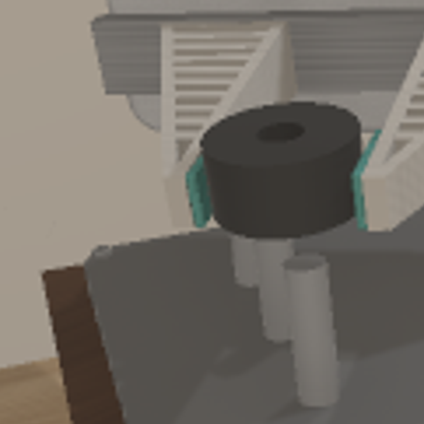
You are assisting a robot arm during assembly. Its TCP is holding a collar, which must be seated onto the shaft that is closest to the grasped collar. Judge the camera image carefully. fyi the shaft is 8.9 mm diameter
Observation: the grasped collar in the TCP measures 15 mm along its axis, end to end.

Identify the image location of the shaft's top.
(304, 262)
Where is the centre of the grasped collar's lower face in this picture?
(290, 204)
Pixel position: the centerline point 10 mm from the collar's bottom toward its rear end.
(284, 157)
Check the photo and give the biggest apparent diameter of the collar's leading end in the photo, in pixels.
156 px
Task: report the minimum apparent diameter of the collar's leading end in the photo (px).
66 px
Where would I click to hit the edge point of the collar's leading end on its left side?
(213, 214)
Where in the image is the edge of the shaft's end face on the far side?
(303, 254)
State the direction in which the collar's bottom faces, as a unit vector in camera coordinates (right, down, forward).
[0.08, 0.85, 0.52]
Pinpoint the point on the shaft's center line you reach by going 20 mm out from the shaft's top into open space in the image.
(293, 168)
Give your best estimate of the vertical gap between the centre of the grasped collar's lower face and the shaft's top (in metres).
0.0140 m
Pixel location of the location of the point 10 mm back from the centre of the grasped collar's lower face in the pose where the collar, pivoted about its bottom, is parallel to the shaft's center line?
(285, 155)
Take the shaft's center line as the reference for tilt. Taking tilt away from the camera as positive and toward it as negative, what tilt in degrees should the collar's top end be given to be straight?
+4.8°
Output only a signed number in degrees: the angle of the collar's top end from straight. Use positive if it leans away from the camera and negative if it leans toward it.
-4.8
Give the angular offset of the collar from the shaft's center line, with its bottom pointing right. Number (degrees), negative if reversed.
1.5
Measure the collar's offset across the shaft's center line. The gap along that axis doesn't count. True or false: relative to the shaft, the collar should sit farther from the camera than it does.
True
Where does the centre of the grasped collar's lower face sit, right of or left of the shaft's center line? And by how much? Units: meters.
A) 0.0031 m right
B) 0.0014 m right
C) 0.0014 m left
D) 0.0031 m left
C
